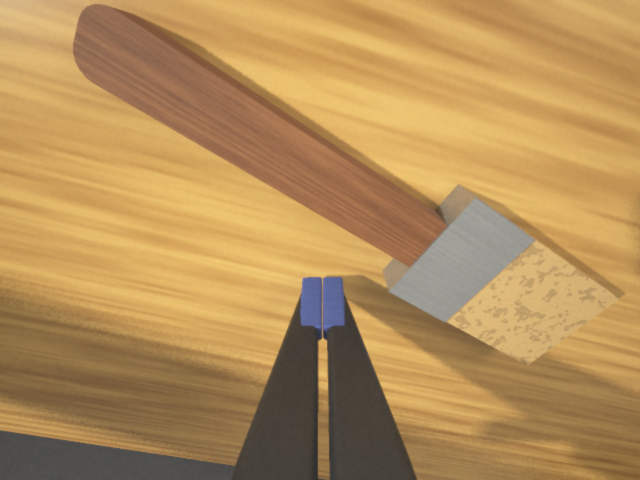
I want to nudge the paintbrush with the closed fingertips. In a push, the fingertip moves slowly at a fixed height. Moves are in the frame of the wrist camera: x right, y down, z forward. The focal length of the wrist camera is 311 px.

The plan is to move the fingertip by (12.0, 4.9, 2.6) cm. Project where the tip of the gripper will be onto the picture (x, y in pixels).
(590, 384)

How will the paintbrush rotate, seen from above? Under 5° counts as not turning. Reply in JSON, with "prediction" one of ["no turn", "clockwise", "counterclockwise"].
{"prediction": "no turn"}

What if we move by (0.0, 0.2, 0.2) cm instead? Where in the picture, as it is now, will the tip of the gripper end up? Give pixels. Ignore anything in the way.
(322, 287)
